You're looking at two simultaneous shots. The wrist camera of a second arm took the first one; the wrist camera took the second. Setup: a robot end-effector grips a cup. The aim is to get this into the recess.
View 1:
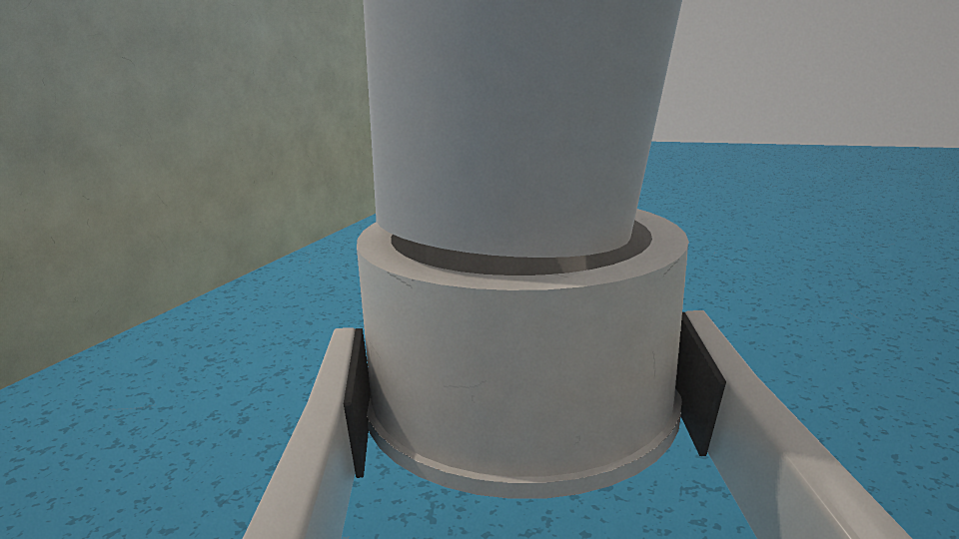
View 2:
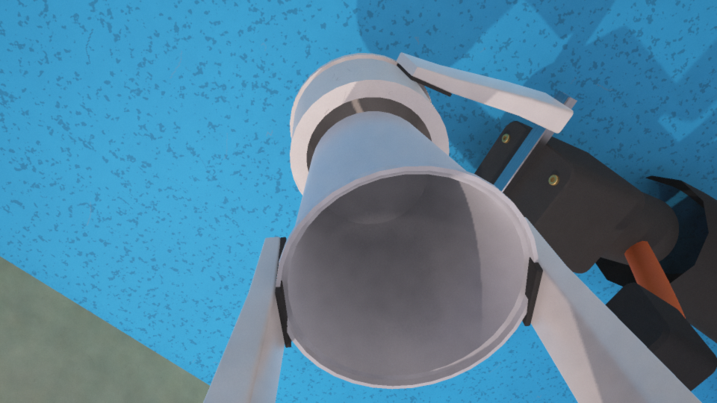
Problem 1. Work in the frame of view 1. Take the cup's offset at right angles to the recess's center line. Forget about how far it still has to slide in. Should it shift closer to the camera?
No
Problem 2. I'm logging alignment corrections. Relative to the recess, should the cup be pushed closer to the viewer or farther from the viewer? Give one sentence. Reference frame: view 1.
It should be pushed farther from the viewer.
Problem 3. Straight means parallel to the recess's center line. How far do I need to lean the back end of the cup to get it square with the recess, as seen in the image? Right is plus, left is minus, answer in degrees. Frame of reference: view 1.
-5°
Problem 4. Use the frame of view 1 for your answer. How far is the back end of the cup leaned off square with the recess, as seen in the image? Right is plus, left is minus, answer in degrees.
5°
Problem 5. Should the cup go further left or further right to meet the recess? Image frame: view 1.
right
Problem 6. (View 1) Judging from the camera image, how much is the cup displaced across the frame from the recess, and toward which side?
3.1 mm toward the left
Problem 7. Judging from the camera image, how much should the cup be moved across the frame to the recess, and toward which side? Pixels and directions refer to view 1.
3.1 mm toward the right
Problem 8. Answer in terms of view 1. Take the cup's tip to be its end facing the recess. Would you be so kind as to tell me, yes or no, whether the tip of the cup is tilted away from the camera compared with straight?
No
